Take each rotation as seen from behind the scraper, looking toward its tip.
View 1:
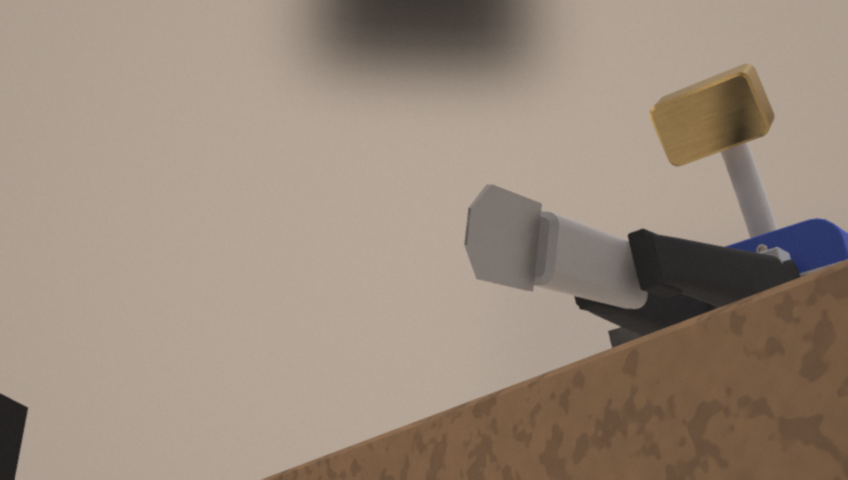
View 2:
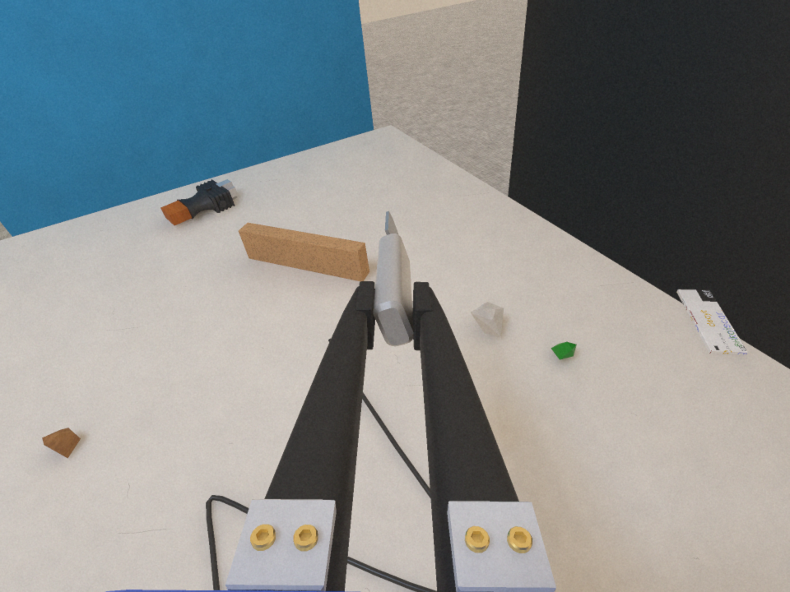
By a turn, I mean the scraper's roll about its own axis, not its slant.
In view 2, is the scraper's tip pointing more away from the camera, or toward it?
Away
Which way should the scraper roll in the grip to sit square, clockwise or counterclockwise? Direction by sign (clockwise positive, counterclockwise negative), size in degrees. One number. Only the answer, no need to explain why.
+20
